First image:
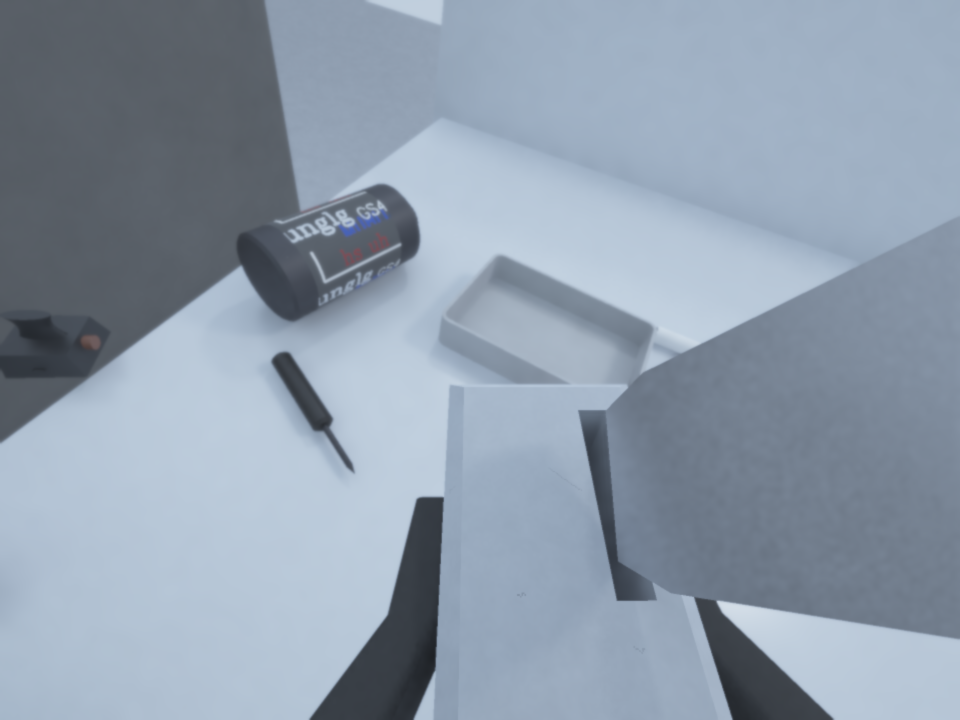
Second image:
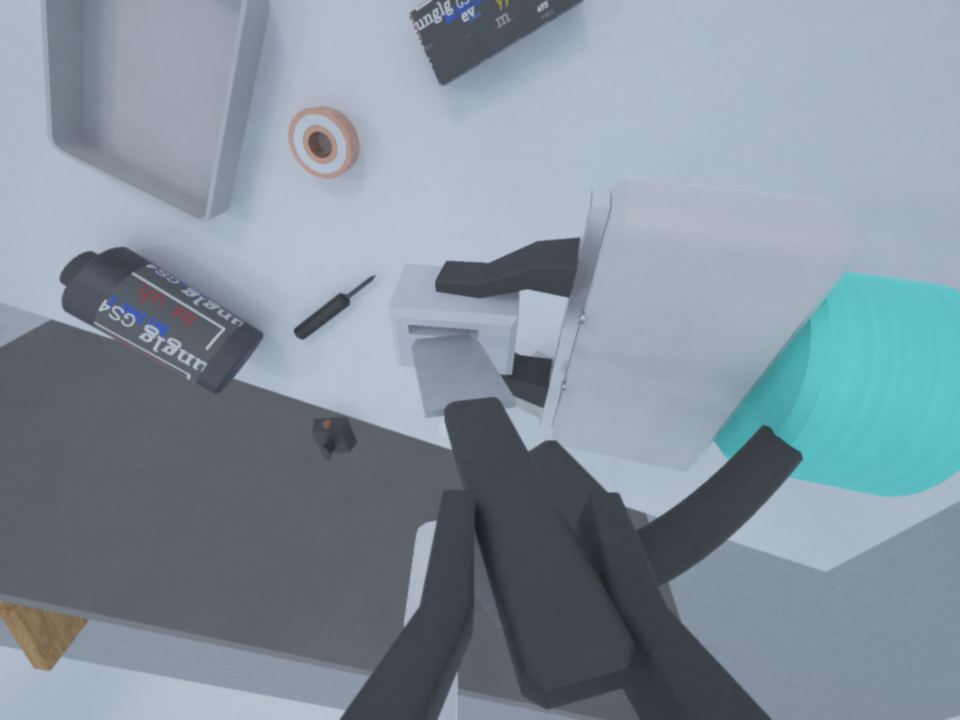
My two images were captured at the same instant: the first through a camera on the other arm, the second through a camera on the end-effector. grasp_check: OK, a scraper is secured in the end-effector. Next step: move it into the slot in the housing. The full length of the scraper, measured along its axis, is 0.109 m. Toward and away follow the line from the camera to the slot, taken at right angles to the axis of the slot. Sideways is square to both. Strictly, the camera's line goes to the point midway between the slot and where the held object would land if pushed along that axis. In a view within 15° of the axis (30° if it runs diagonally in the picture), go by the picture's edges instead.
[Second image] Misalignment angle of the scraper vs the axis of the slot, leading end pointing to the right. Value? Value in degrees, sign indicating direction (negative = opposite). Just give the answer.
-13
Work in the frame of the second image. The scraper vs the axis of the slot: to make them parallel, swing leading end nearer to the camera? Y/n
Yes
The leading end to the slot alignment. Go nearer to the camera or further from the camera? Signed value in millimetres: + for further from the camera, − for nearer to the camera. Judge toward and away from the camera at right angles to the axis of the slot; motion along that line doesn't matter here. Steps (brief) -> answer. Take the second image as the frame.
The second image: leading end at [442, 338], slot at [443, 331]
The first image: leading end at [614, 480], slot at [611, 490]
Let g be the gap along the axis, d the offset away from the second image's camera, and s the offset to the right in the second image
s ≈ 0.1 mm
In the second image it looks 2.1 mm out along the axis: 0.67 g + 0.75 d = 2.1
In the first image it looks 1.2 mm out along the axis: 0.49 g - 0.41 d - 0.77 s = 1.2
Solving: g = 2.8 mm, d = 0.3 mm
Answer: -0.3
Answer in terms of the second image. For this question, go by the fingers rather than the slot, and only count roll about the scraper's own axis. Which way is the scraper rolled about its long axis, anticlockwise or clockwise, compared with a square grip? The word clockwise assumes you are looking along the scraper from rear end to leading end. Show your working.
Across its leading end, its midline runs from [416, 340] to [467, 336]
Square in the fingers, that would run from [416, 339] to [467, 336]
So it's rolled about 2° anticlockwise
Answer: Anticlockwise
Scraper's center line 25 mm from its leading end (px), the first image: [843, 439]
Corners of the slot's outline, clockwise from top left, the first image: [577, 410], [607, 409], [657, 600], [616, 600]
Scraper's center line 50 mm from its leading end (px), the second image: [473, 413]
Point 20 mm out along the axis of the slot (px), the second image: [434, 373]
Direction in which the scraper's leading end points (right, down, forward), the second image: [-0.23, -0.41, 0.88]
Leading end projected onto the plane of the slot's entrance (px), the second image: [443, 332]
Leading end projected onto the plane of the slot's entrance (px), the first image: [609, 490]
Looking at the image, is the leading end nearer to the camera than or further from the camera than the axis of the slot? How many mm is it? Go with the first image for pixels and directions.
Nearer, 0.2 mm
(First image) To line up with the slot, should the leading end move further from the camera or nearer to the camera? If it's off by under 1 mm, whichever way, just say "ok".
ok
